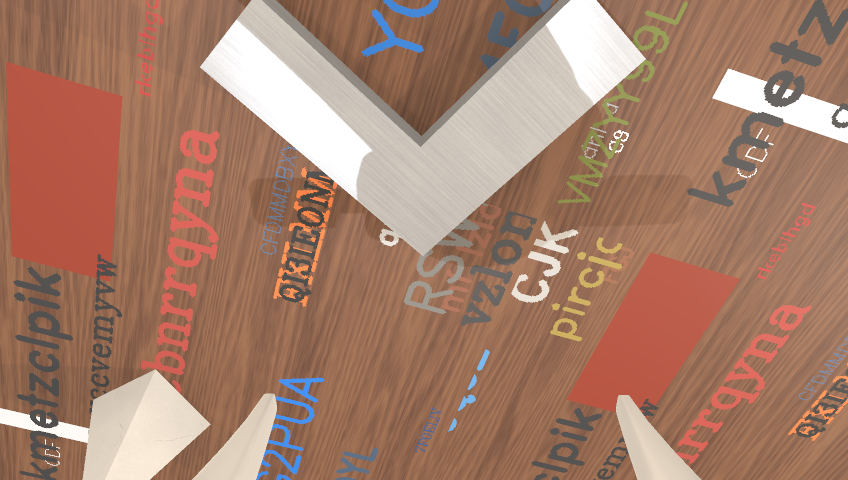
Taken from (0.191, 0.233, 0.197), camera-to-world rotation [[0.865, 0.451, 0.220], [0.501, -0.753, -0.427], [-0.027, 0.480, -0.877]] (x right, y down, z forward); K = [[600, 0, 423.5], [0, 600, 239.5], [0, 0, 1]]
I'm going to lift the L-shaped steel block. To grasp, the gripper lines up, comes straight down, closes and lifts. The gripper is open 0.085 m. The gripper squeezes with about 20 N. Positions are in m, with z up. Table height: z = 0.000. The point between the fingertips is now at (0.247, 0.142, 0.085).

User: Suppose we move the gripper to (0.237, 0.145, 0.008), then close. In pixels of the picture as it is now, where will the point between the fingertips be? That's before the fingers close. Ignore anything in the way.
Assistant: (426, 230)

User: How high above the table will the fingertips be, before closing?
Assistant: 0.008 m

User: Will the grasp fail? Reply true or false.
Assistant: true

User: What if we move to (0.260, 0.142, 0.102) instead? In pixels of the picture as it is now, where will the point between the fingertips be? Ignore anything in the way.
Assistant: (493, 477)

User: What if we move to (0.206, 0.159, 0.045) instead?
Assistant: (350, 202)

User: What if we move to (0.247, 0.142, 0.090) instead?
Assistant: (444, 416)

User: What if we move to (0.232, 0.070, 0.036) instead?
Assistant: (307, 414)

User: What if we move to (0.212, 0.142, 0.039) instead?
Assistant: (344, 248)

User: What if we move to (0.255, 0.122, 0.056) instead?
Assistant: (434, 387)

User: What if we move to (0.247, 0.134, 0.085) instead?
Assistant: (430, 419)
